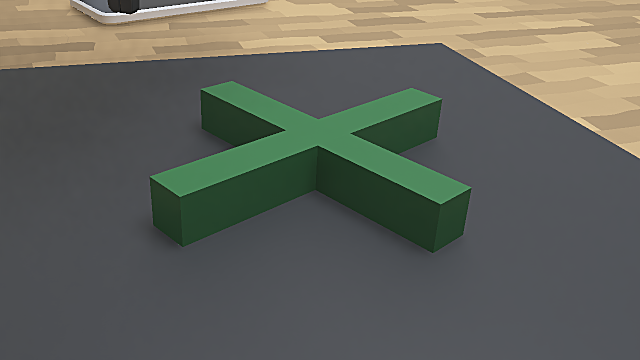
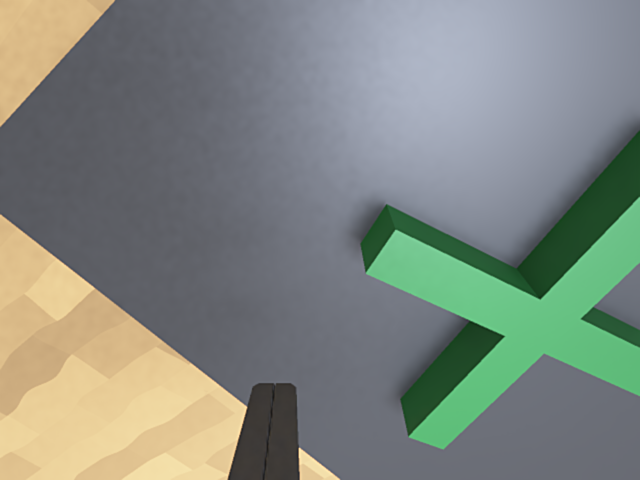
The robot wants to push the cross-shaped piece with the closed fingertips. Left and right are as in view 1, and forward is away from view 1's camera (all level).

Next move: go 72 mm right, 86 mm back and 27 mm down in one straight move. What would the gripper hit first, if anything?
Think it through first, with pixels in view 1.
Path of the gripper's tip: (124, 11) to (274, 162)
Height above the table: 57 mm to 29 mm
Nothing is in the way.
Answer: Nothing
